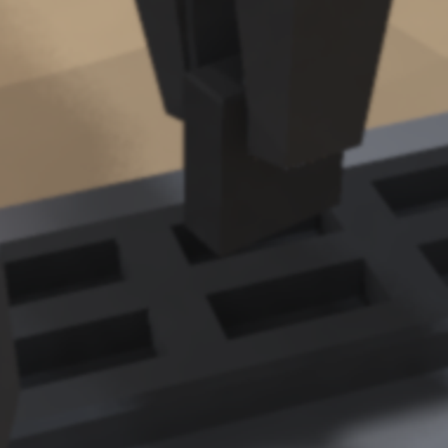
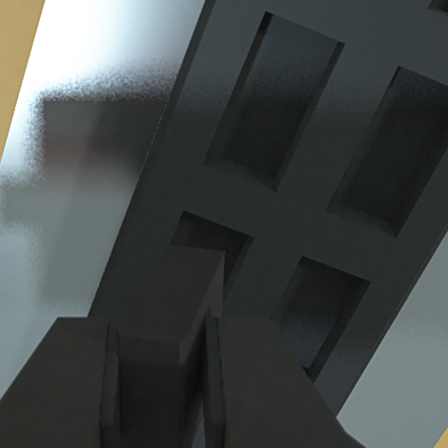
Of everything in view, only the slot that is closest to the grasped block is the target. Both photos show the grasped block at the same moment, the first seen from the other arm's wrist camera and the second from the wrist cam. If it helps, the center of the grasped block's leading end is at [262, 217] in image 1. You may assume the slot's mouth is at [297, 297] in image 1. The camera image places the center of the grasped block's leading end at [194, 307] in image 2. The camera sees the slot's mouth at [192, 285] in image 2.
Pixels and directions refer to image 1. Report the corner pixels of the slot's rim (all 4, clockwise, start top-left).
[204, 294], [363, 257], [392, 300], [227, 340]

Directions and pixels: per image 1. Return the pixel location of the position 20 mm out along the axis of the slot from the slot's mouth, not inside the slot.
[287, 183]

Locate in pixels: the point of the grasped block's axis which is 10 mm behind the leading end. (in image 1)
[264, 162]

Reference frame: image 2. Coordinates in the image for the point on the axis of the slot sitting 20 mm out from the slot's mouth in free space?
[184, 344]

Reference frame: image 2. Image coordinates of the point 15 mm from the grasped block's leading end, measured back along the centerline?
[171, 357]

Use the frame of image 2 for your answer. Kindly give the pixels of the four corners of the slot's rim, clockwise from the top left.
[183, 210], [254, 237], [200, 354], [133, 330]

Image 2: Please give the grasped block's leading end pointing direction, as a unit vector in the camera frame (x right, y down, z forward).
[0.25, -0.48, 0.84]

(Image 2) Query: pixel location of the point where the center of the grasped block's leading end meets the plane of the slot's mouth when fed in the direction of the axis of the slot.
[199, 265]

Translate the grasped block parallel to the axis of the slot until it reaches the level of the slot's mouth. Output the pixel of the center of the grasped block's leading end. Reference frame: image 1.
[271, 304]

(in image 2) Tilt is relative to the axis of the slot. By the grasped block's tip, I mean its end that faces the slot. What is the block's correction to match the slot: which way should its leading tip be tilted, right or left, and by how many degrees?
Left, 9.2 degrees

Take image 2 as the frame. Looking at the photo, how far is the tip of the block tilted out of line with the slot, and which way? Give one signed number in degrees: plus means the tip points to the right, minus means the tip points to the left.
9.2°

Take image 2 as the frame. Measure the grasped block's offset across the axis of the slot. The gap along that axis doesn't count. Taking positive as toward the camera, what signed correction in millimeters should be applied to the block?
-4.2 mm

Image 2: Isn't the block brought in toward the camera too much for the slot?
Yes

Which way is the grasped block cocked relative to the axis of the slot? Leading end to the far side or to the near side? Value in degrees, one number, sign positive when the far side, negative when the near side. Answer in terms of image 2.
-1.6

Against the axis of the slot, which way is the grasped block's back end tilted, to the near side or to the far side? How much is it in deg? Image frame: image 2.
1.6° to the far side

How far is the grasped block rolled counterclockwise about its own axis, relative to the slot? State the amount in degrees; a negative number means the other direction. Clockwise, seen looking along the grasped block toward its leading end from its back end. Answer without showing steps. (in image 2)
19.7

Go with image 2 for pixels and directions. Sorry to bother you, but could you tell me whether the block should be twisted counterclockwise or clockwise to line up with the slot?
Clockwise
